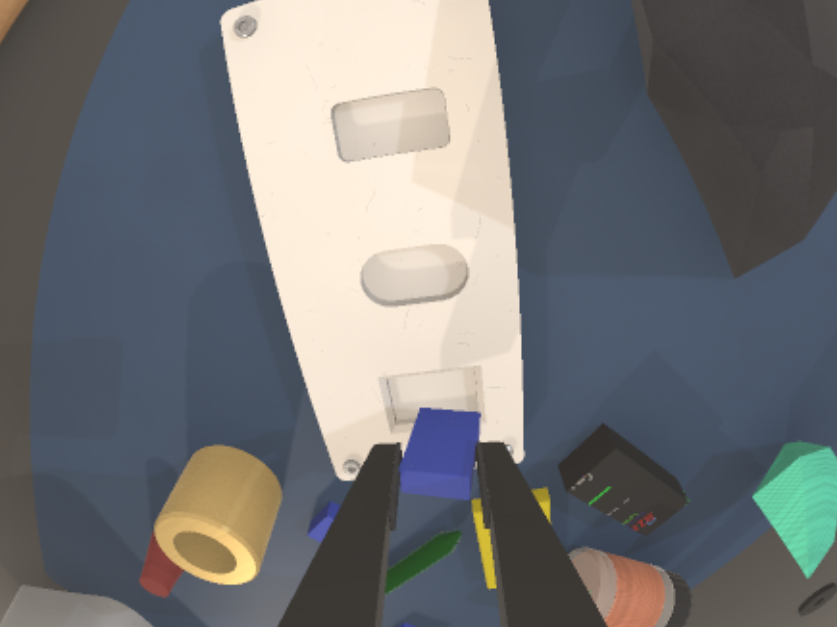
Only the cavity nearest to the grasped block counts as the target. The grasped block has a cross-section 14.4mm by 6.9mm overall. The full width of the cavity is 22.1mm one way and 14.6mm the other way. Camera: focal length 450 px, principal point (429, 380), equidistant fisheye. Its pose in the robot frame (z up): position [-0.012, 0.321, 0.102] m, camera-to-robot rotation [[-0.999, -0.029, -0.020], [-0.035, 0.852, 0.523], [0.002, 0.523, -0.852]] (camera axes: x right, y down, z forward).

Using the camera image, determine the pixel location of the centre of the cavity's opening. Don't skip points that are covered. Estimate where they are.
(433, 401)
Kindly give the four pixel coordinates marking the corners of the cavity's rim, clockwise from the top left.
(385, 382), (475, 371), (479, 419), (395, 428)
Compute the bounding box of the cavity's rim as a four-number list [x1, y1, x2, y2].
[385, 371, 479, 428]
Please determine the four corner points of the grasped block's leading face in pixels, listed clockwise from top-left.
(420, 406), (480, 411), (479, 434), (421, 429)
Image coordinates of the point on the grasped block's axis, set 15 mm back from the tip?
(440, 463)
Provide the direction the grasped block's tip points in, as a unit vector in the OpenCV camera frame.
[0.18, -0.53, 0.83]
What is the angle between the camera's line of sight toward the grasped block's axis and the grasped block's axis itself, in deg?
38
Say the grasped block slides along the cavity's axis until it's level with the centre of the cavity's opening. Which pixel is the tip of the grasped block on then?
(449, 402)
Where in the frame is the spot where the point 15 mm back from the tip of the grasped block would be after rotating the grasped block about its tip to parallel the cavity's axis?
(453, 463)
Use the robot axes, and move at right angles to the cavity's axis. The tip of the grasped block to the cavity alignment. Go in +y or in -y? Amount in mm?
0 mm
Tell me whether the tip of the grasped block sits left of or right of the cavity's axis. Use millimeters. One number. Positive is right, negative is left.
4
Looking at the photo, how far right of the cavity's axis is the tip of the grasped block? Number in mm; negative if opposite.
4
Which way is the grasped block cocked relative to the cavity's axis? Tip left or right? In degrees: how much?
11° right
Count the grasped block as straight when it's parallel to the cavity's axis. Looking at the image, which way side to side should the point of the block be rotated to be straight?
Left
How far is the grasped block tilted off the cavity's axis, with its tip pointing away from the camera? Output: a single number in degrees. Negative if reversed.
-1
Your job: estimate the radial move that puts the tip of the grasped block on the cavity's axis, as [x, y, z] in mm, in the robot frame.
[3.9, -0.3, 0.0]
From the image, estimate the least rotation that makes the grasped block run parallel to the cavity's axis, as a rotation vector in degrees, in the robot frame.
[1, -11, 0]
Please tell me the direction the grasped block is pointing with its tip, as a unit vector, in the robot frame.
[-0.18, -0.02, -0.98]
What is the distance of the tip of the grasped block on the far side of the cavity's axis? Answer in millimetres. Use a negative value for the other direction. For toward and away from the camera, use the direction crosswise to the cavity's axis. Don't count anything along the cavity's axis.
1
